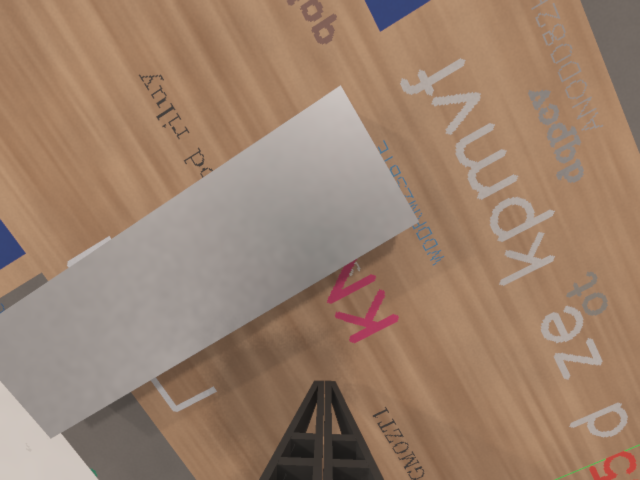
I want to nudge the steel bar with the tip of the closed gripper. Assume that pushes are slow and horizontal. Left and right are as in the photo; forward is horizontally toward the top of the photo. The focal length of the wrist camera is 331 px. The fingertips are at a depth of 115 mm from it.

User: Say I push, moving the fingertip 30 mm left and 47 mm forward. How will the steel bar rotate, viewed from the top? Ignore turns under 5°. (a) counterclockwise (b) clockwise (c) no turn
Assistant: a

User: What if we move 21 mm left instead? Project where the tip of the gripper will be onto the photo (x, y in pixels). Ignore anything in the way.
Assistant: [263, 386]
